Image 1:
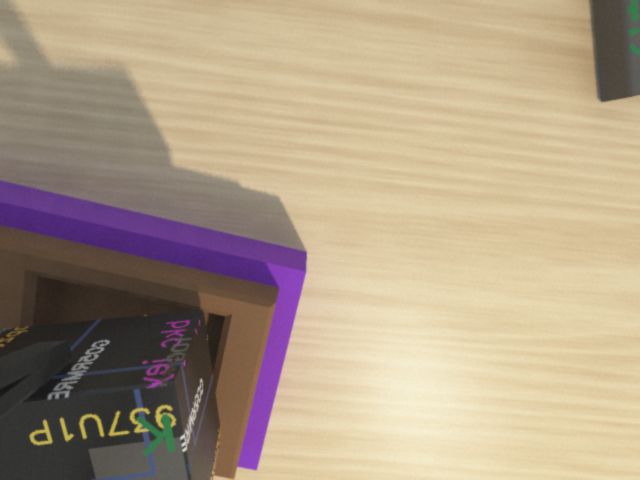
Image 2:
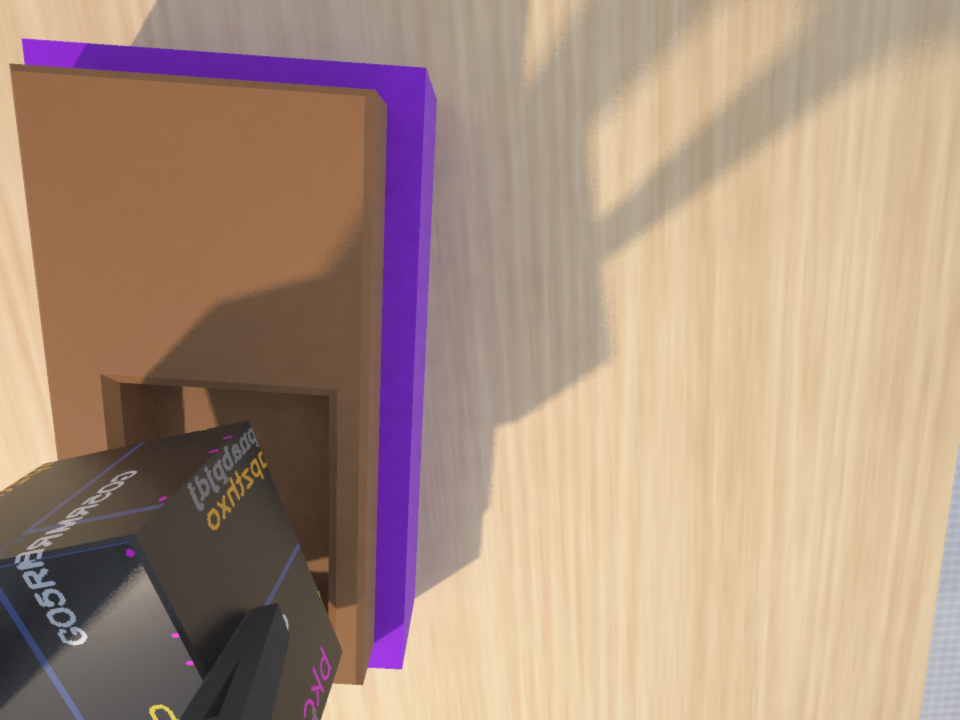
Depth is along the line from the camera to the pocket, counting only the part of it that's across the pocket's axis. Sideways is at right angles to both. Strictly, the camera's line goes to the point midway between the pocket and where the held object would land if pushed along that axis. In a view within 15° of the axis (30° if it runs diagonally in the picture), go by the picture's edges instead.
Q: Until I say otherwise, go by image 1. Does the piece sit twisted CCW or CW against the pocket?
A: It sits twisted 17° CCW.
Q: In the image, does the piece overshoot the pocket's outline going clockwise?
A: No.
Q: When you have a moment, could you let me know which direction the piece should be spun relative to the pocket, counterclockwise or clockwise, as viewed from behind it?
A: Clockwise
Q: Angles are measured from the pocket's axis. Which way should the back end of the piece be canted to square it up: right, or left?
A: It should be canted left.
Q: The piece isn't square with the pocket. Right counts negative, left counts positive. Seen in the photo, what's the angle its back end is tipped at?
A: -6°
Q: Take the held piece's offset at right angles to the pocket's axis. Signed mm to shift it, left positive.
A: 2.8 mm
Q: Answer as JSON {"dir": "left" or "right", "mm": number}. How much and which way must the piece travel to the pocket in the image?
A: {"dir": "left", "mm": 2.8}
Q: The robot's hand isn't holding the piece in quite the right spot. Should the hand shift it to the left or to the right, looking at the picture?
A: It should shift it to the left.
